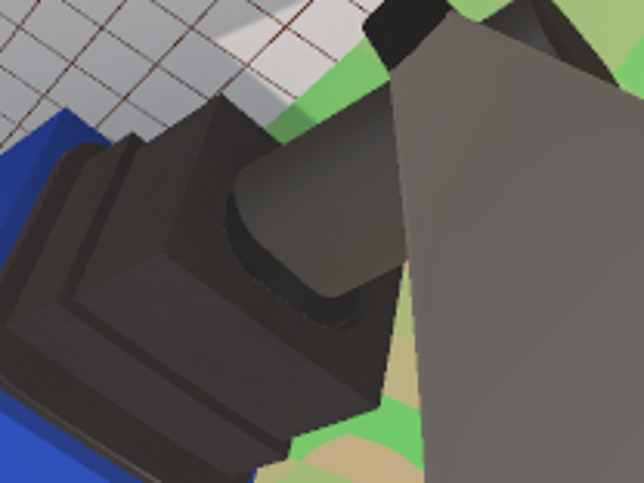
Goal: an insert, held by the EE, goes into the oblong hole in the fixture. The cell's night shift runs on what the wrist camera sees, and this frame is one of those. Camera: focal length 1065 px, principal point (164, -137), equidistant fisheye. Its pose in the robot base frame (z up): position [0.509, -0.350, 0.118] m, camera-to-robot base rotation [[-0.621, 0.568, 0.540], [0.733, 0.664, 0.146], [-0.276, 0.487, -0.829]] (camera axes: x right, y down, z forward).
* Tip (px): (292, 232)
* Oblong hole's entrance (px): (299, 250)
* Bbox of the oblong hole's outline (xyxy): [229, 176, 364, 324]
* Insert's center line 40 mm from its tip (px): (551, 83)
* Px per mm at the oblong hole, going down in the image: 7.3
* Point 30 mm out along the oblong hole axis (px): (475, 156)
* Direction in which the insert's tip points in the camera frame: [-0.69, 0.57, 0.44]
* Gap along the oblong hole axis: 2.3 mm

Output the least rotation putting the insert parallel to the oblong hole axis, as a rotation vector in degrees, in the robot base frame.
[0, 6, 4]

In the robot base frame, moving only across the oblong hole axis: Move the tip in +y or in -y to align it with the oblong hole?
+y

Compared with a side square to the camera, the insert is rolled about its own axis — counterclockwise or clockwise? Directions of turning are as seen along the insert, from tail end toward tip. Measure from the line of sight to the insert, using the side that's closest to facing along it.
Counterclockwise

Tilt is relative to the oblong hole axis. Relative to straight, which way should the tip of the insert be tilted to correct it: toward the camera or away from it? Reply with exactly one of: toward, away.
away

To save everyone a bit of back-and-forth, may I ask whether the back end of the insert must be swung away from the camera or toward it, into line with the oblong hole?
Toward

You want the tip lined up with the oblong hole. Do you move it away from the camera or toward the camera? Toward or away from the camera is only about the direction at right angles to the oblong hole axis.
Away

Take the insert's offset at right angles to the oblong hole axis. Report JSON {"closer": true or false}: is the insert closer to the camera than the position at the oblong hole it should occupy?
{"closer": true}

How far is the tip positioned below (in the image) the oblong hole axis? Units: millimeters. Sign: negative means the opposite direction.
-2.7

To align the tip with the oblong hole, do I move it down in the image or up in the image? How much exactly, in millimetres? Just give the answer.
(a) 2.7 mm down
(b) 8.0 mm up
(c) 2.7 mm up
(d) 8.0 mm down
a
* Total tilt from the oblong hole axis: 7°
